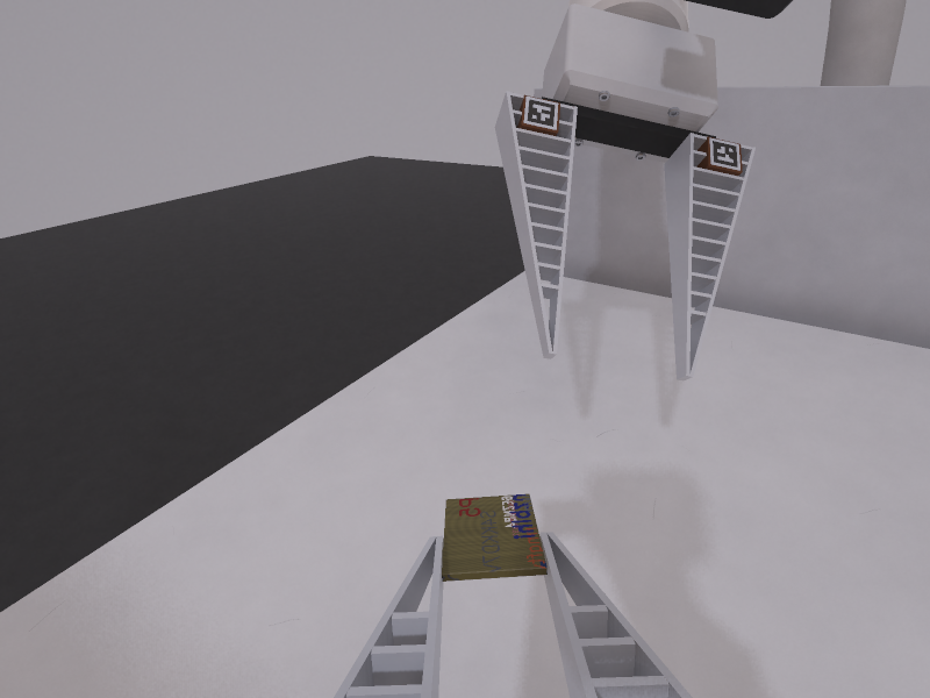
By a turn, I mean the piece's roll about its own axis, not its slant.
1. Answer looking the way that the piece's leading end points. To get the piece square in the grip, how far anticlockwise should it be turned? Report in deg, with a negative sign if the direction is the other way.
-2
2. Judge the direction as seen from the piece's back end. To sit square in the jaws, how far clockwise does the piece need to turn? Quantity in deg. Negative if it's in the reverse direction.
2
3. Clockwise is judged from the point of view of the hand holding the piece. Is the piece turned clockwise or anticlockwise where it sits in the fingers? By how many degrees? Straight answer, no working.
Anticlockwise, 2°
